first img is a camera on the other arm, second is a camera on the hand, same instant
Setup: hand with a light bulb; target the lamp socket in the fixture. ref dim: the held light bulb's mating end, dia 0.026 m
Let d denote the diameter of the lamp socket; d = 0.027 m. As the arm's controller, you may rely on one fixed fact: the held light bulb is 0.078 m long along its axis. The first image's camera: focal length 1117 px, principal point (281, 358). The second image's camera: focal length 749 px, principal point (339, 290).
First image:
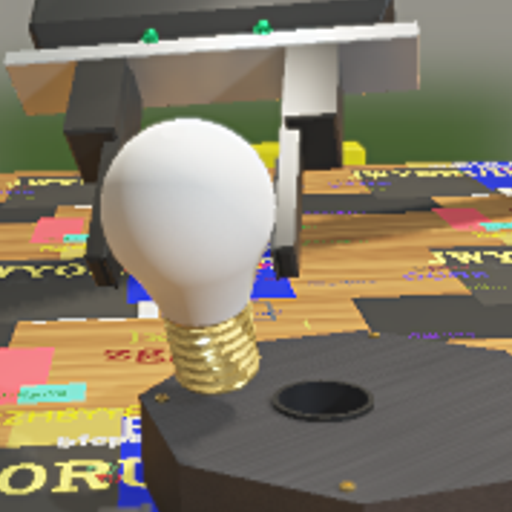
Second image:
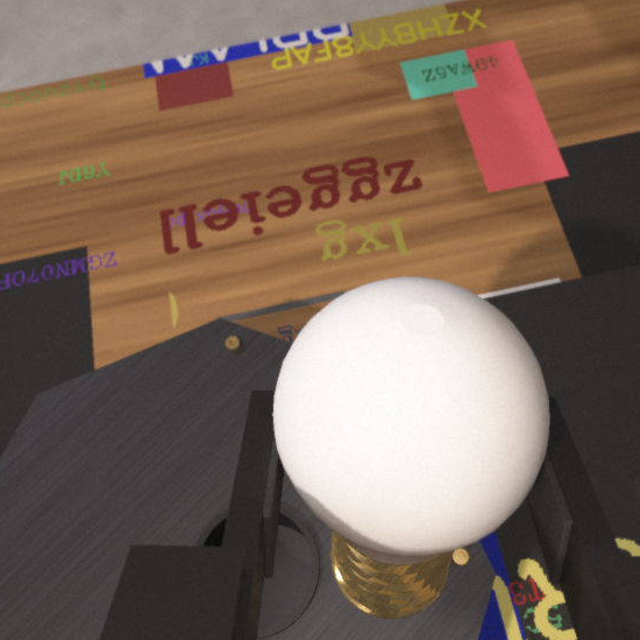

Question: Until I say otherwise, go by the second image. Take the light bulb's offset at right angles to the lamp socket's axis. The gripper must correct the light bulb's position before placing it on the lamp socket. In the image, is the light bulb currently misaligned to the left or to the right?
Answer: To the right
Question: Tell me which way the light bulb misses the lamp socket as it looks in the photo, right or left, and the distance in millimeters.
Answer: Right, 31.3 millimeters
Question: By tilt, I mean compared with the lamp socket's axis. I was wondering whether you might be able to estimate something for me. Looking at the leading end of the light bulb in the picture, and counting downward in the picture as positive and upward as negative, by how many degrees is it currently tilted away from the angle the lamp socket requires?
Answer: +20°
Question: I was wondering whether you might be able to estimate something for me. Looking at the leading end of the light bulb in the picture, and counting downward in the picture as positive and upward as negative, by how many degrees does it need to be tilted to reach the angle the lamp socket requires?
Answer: -20°
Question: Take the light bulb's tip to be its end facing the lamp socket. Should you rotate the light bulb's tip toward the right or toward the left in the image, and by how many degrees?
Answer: Toward the right, 4°
